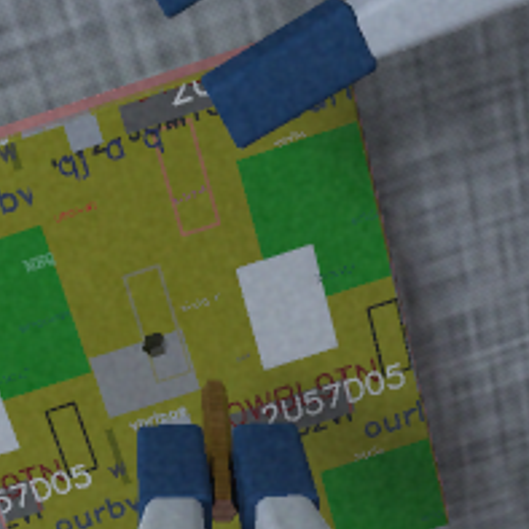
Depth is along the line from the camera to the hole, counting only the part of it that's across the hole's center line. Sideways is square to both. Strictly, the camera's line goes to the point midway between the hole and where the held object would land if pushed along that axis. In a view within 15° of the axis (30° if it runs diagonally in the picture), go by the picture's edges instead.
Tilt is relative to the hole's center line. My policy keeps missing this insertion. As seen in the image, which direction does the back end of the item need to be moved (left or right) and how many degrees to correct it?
Right, 8 degrees
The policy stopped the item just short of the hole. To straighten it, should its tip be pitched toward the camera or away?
Its tip should be pitched away from the camera.
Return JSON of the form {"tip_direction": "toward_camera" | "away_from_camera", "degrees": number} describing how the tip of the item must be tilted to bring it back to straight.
{"tip_direction": "away_from_camera", "degrees": 3}
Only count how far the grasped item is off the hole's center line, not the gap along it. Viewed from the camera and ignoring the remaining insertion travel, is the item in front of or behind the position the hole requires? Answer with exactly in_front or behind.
behind
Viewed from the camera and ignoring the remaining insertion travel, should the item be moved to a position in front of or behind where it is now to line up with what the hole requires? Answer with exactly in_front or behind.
in_front
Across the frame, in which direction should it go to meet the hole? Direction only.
left
